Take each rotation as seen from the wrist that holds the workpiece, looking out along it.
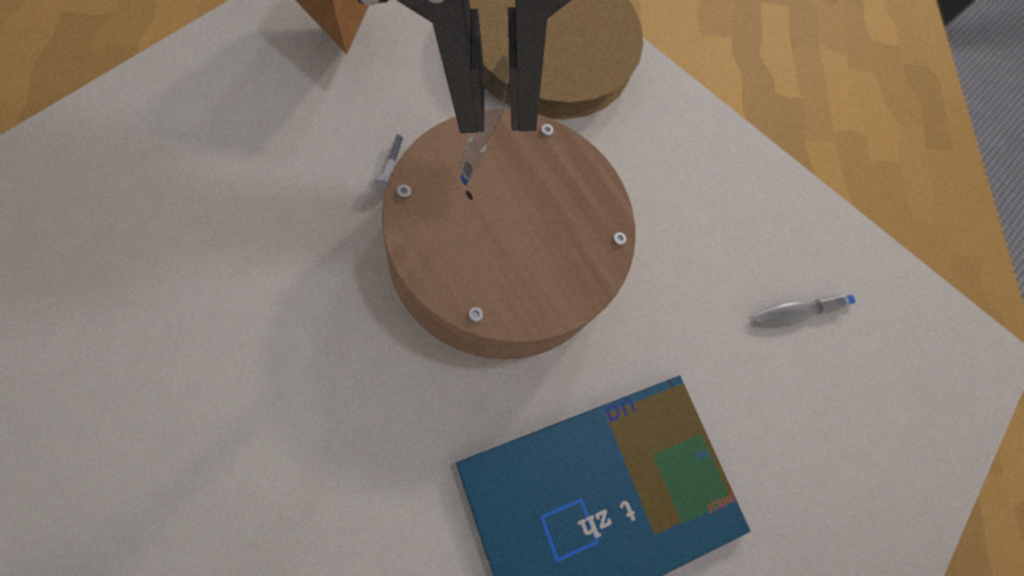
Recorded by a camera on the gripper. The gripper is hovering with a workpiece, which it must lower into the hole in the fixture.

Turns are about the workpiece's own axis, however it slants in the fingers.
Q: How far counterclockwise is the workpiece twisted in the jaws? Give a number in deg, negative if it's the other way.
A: 29

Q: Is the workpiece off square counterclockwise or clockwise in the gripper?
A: counterclockwise
